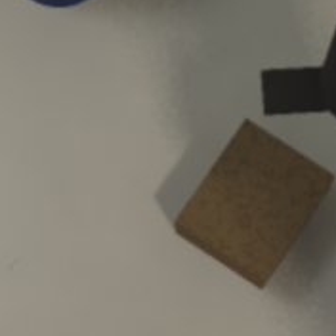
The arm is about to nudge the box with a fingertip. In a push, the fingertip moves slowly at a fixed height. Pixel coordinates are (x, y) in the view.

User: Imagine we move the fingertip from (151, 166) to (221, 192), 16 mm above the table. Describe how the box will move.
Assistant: It slides along with almost no turn.

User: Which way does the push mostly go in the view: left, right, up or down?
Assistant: right
